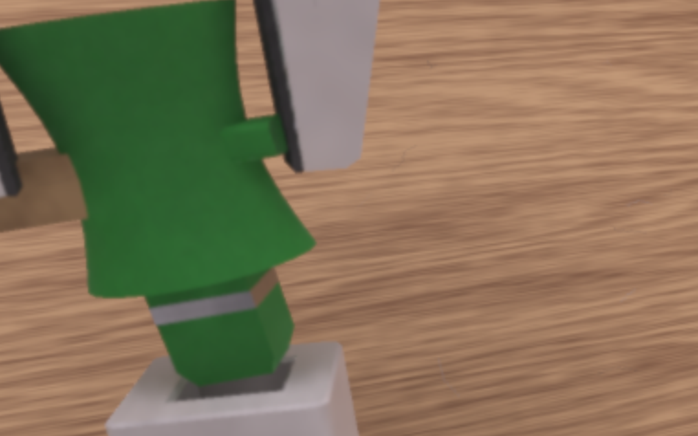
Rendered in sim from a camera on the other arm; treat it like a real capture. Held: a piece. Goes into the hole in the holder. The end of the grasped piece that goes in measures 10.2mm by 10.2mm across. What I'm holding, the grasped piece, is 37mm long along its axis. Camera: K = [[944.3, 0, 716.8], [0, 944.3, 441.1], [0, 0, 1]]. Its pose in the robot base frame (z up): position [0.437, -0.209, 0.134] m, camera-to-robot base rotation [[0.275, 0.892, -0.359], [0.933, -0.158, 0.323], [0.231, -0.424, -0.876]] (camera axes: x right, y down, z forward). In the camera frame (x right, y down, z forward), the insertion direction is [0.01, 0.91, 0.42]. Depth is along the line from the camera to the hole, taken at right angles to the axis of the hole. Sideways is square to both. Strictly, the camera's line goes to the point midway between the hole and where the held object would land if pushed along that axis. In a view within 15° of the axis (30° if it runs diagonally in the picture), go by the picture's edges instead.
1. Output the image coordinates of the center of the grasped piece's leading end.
(245, 367)

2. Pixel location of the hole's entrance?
(234, 377)

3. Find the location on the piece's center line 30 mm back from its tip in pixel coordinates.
(137, 88)

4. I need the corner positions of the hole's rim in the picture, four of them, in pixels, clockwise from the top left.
(192, 366), (291, 357), (279, 389), (171, 400)

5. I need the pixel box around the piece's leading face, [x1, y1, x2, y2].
[198, 348, 289, 386]

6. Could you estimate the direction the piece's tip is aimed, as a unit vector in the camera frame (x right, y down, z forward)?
[0.13, 0.88, 0.45]

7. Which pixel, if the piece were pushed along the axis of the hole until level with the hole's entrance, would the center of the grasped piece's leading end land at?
(248, 377)

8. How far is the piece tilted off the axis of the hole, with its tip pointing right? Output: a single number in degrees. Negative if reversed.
7.2

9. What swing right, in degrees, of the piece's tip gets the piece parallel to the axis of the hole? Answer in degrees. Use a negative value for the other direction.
-7.2

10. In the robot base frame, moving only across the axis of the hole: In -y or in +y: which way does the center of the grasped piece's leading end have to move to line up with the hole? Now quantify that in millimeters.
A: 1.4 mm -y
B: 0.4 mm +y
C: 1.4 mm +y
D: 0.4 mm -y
A

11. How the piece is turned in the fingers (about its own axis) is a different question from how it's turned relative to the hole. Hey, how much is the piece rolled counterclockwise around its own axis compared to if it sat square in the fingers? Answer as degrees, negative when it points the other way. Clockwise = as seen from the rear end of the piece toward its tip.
-19.8

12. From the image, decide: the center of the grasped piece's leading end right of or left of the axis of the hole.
Right

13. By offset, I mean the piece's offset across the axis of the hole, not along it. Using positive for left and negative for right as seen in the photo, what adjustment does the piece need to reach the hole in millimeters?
+1.3 mm

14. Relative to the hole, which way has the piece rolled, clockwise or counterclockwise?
Clockwise

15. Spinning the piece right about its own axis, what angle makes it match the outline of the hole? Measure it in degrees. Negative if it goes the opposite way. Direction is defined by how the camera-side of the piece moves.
5.9

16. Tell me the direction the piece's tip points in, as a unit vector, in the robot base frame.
[0.66, 0.13, -0.74]

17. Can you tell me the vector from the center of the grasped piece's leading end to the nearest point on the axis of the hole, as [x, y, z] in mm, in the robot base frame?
[-0.3, -1.4, -0.3]

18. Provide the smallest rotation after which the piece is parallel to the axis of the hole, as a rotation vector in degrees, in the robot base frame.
[-6, 1, -5]
